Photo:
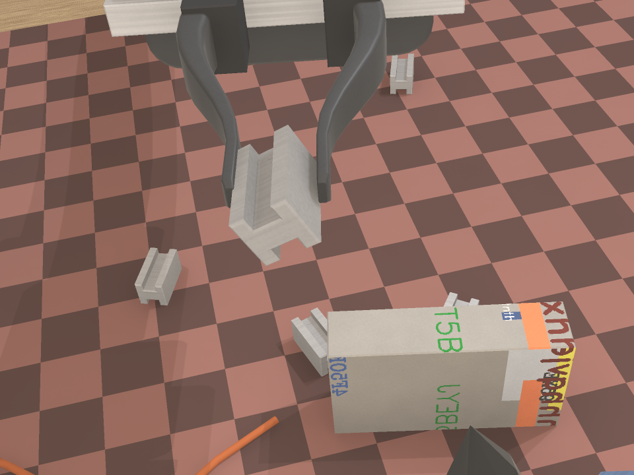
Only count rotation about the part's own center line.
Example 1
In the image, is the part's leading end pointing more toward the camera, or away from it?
Toward

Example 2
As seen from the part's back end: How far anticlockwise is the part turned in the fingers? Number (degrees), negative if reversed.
-27

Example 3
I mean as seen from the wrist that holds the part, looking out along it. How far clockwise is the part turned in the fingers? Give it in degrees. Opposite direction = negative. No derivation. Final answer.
27

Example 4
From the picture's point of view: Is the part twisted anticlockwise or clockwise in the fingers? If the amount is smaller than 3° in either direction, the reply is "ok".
Anticlockwise

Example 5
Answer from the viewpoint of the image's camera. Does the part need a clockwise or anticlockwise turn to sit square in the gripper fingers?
Clockwise
